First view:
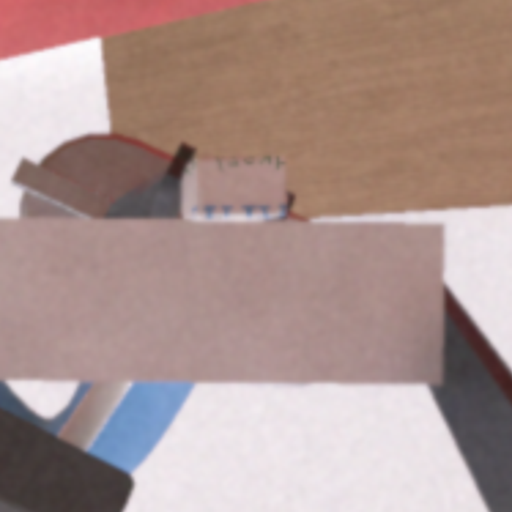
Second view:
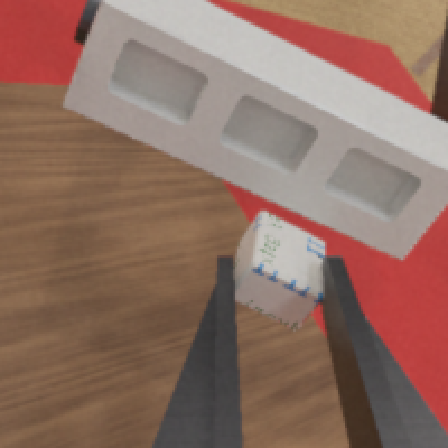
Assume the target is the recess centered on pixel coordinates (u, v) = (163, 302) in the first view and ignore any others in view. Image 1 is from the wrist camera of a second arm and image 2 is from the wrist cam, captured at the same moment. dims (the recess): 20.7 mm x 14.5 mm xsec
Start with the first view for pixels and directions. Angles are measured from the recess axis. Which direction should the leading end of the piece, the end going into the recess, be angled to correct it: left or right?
left
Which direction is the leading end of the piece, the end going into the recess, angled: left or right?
right
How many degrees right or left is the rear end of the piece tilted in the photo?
3° left.
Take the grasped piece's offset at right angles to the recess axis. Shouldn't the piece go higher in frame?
No
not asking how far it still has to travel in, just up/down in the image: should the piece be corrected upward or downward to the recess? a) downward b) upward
a
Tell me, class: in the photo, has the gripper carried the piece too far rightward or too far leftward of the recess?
It has carried it too far rightward.
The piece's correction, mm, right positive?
-17 mm
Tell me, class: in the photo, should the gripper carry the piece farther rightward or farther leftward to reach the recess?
It should carry it farther leftward.
